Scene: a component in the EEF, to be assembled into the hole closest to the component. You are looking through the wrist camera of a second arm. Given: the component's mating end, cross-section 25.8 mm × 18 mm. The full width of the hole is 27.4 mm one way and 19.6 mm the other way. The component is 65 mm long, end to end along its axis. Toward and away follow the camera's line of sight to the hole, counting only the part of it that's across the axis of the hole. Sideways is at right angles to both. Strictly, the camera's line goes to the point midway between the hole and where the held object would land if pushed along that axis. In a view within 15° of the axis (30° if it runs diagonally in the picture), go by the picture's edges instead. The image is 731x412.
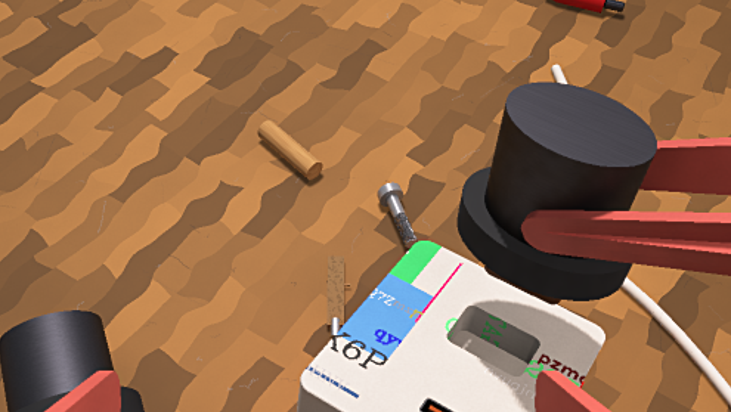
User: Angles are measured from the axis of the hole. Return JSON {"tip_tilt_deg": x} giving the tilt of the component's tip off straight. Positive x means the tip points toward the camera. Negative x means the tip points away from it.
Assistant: {"tip_tilt_deg": -10}
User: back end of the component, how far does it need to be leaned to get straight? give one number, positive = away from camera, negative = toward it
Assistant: +10°
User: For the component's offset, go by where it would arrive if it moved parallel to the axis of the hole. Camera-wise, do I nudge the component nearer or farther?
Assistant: nearer
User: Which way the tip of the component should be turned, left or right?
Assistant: It should be turned to the left.
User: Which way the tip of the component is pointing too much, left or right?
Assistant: It points too much to the right.
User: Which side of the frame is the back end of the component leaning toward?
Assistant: Left
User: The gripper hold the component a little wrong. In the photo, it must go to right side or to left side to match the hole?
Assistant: Left side
